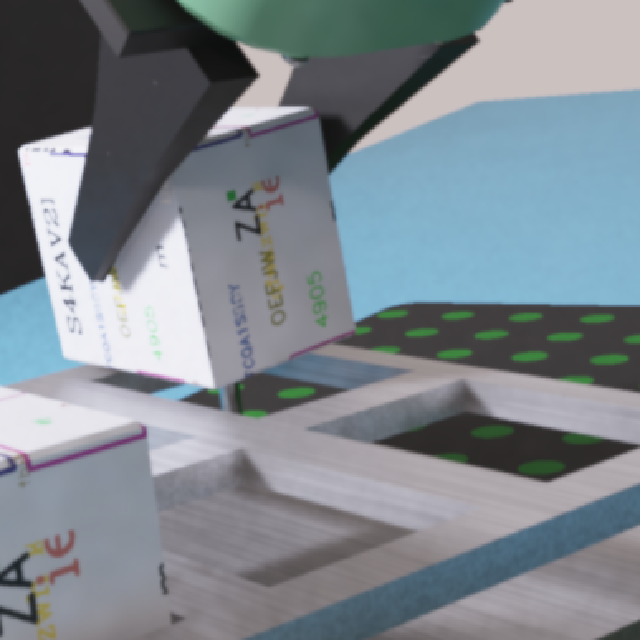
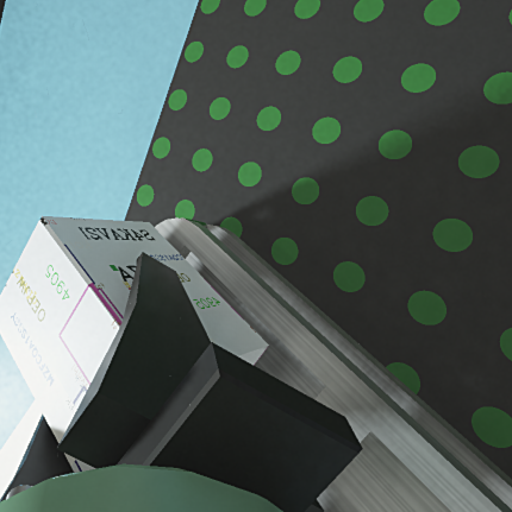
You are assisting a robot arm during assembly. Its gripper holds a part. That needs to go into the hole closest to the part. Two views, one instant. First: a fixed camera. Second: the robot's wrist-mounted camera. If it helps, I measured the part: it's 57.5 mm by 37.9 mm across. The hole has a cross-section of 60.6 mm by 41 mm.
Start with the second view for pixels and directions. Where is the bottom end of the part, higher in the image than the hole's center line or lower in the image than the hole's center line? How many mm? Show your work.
Leading end at (174, 319), hole at (209, 354)
Gap along the axis ≈ 4.3 mm
Pushed straight in, it lands at (181, 319)
Its miss has a component of 39.0 px up in the image
Scale that way ≈ 3.2 px/mm
Offset = 39.0 / 3.2 = 12.2 mm
=> higher, 12.2 mm
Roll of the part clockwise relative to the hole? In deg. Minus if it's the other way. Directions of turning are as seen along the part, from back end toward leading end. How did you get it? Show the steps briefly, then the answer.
Across its leading end, its midline runs from (127, 264) to (233, 388)
Matched to the hole, that would run from (127, 264) to (233, 388)
So it's rolled about 0°
=> 0
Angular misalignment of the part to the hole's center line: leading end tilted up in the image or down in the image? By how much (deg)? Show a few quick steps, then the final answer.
Leading end at (174, 319)
30 mm back along its center line: (111, 331)
If it were straight, that would be at (116, 325)
The difference has a component of 5.7 px down in the image
At about 3.66 px/mm, that's 5.7 / 3.66 = 1.6 mm
Its back end leans asin(1.6 / 30) = 3° that way, so its leading end points up in the image
=> up, 3°
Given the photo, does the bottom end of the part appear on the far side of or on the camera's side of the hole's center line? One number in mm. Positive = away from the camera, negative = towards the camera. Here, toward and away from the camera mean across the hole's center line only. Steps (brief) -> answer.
The second view: leading end at (174, 319), hole at (209, 354)
The first view: leading end at (206, 348), hole at (246, 375)
Let g be the gap along the axis, d the offset away from the second view's camera, and s the offset downward in the second view
s ≈ -12.2 mm
In the second view it looks 8.6 mm out along the axis: 0.51 g + 0.86 d + 0.06 s = 8.6
In the first view it looks 7.0 mm out along the axis: 0.97 g + 0.01 d - 0.23 s = 7.0
Solving: g = 4.2 mm, d = 8.3 mm
=> 8.3
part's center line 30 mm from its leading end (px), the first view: (179, 215)
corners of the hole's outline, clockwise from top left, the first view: (89, 380), (238, 340), (415, 370), (256, 418)
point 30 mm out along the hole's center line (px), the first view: (230, 236)
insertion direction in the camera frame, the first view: [0.11, 0.97, 0.20]
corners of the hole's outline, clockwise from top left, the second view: (184, 245), (326, 386), (239, 485), (123, 330)
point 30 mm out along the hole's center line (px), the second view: (154, 366)
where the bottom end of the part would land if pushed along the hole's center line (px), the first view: (208, 367)
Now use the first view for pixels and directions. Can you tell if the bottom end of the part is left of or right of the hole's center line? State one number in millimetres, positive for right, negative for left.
-7.9
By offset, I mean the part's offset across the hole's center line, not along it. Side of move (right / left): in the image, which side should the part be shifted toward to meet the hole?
Right
